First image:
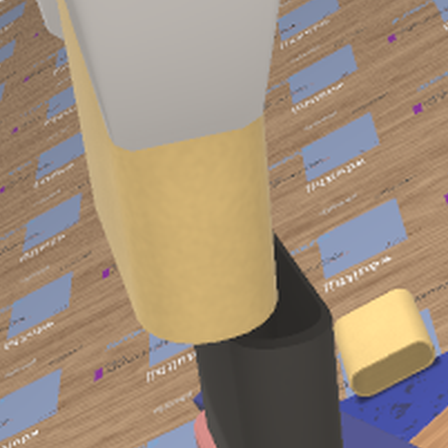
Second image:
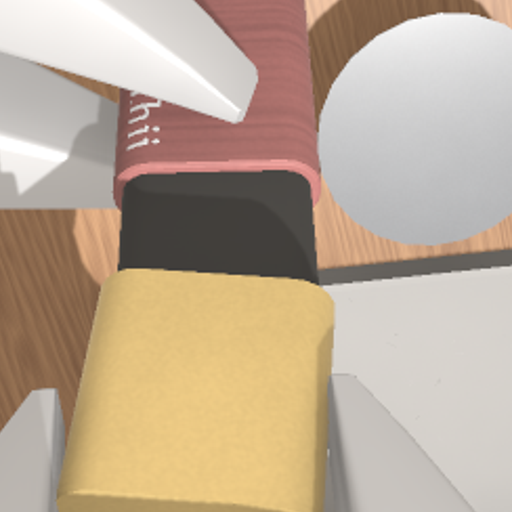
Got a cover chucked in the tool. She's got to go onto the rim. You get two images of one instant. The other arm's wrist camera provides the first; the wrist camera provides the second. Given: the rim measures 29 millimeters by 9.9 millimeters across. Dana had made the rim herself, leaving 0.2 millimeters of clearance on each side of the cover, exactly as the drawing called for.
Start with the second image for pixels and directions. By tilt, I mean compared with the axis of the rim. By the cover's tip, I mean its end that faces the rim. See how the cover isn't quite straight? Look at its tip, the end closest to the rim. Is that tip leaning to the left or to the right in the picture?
Right

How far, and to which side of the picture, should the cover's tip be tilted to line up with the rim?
6° to the left

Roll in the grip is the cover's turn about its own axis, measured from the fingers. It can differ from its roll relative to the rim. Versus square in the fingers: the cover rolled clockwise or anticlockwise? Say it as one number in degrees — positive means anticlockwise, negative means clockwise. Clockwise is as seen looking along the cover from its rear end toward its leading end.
0

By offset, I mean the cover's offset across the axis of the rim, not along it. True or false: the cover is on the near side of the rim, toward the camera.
True

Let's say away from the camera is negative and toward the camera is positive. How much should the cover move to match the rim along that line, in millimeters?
-6.3 mm

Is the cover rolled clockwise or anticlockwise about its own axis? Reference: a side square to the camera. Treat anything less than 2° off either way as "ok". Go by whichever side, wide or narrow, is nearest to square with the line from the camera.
Anticlockwise

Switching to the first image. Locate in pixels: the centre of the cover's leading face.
(180, 248)

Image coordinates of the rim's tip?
(249, 275)

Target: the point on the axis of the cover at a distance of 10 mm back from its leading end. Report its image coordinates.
(167, 151)

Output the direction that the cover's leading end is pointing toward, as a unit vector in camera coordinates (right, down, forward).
[0.07, 0.73, 0.68]

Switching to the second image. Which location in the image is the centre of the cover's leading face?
(216, 303)

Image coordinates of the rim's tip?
(217, 307)

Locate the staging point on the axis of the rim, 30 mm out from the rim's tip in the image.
(218, 489)

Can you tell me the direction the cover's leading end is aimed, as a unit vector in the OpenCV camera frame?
[0.14, -0.79, 0.59]

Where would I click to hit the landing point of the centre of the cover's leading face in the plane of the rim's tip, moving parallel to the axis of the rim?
(216, 278)

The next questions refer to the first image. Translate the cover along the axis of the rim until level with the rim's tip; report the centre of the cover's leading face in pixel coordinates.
(187, 290)
